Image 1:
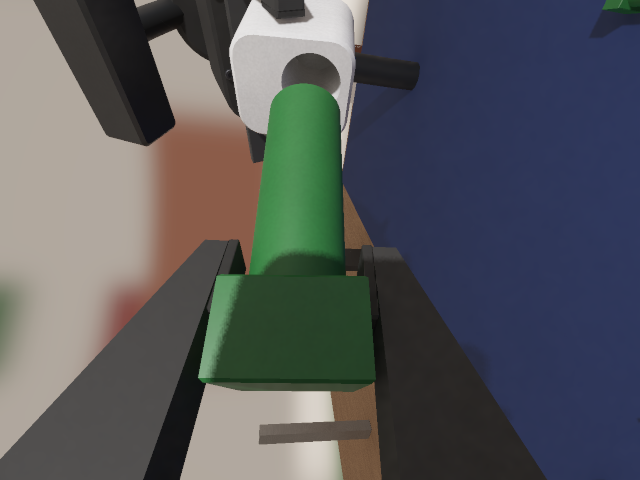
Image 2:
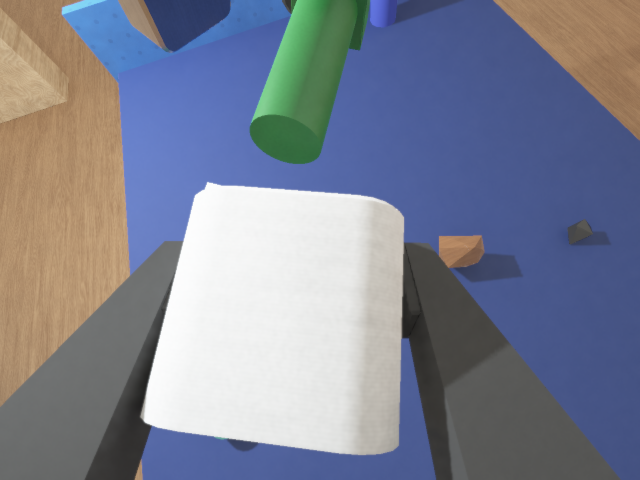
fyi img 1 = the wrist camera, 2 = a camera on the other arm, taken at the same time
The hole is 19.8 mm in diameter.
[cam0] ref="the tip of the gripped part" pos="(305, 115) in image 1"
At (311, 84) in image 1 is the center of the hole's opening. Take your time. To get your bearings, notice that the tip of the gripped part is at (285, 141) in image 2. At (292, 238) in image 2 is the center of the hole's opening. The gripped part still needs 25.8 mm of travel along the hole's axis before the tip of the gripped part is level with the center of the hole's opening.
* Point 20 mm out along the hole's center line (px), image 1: (306, 120)
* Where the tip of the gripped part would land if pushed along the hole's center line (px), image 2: (270, 236)
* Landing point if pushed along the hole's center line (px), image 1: (311, 69)
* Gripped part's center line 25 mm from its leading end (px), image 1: (301, 190)
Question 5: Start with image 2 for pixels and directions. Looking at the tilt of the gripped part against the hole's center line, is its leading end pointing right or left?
Left
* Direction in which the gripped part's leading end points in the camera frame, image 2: [-0.22, 0.92, -0.33]
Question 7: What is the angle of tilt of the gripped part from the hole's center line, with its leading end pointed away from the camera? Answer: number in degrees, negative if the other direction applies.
-1
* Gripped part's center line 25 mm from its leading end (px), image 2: (308, 70)
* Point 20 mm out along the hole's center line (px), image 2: (302, 163)
